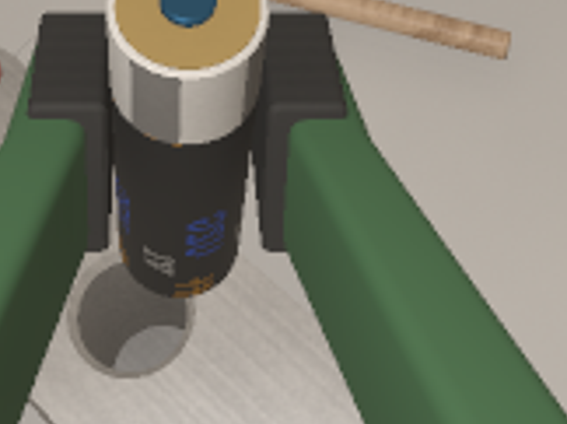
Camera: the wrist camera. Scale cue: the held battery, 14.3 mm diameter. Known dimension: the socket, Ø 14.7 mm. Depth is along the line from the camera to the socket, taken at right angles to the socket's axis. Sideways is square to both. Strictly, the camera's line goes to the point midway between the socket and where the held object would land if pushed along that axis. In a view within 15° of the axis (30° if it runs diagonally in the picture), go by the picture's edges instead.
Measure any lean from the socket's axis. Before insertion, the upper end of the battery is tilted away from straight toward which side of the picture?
Right
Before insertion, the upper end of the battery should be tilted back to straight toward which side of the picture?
Left
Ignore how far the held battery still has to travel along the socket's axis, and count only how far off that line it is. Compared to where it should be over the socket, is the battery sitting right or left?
right
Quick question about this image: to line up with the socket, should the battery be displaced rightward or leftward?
It should be displaced leftward.
